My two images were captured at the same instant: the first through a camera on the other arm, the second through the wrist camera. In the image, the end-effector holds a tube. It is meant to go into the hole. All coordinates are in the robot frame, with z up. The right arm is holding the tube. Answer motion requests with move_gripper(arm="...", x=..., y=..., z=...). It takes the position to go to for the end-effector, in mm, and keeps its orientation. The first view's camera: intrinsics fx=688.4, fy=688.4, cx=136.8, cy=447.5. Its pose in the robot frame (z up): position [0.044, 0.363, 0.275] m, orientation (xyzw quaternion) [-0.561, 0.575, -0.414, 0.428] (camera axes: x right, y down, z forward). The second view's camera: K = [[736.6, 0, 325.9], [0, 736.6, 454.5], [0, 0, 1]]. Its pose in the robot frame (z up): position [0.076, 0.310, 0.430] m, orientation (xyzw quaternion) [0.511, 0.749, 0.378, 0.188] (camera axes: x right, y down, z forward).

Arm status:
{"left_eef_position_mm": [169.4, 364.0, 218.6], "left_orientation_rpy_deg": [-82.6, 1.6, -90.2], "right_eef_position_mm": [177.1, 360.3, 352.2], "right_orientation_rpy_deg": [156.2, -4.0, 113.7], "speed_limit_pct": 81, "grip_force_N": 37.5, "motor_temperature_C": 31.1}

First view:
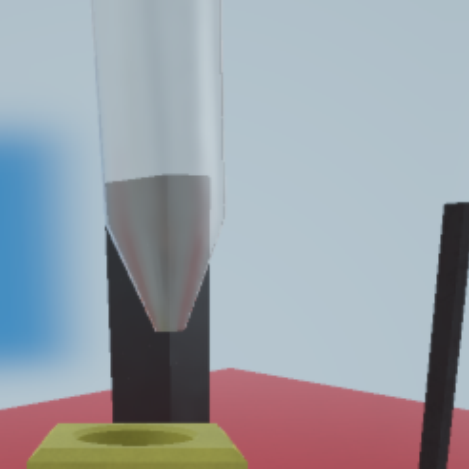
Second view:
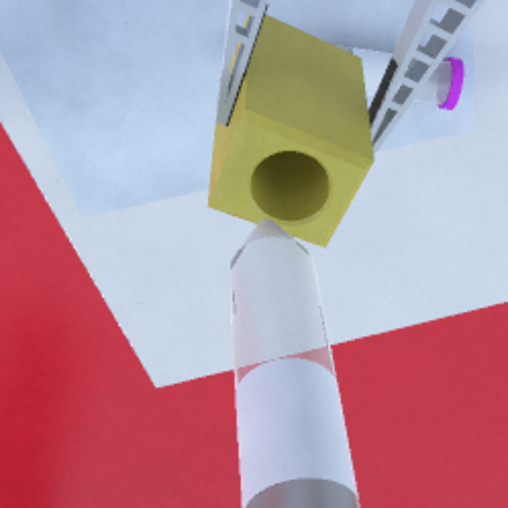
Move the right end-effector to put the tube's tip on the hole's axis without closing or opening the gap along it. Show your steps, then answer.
Now at [177.1, 360.3, 352.2]
Move by [-0.5, 6.6, 0.2]
x: 177.1 - 0.5 = 176.6
y: 360.3 + 6.6 = 366.9
z: 352.2 + 0.2 = 352.4
So: move_gripper(arm="right", x=176.6, y=366.9, z=352.4)
